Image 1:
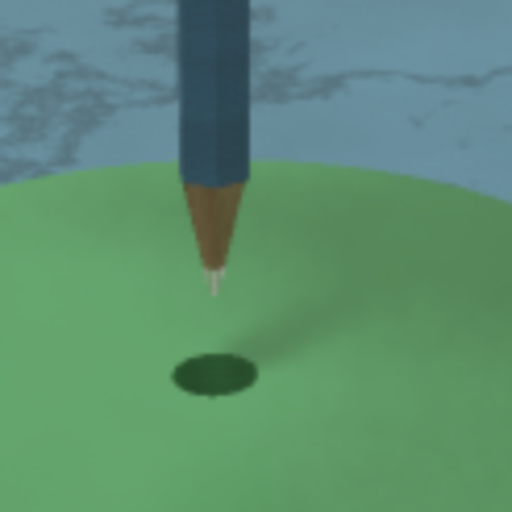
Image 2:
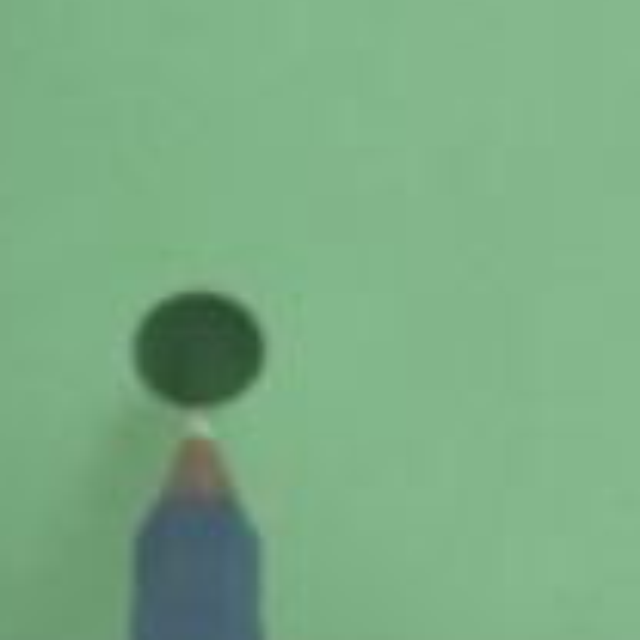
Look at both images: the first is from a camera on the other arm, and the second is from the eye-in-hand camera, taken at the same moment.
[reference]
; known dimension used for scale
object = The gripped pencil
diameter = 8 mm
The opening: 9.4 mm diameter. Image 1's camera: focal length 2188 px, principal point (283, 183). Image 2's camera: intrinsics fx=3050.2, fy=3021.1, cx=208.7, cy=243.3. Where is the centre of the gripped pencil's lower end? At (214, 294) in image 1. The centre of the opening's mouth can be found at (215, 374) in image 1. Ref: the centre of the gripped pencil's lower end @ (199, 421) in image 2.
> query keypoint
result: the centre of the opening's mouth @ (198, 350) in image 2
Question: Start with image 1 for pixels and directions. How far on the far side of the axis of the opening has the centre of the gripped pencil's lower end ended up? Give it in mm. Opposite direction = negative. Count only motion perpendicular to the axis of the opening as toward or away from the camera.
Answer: 0

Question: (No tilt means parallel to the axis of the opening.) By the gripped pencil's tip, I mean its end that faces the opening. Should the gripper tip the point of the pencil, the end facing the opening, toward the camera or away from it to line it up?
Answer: Away from it
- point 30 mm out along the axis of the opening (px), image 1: (205, 116)
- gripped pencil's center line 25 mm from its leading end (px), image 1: (213, 70)
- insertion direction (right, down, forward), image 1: [0.02, 0.91, 0.41]
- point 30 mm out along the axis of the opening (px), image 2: (199, 576)
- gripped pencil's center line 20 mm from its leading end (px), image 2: (196, 594)
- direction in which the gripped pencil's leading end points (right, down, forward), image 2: [0.00, -0.48, 0.88]
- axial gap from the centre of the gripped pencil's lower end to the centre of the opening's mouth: 9 mm
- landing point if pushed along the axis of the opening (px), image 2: (199, 357)
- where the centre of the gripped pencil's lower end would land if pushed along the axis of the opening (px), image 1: (216, 372)
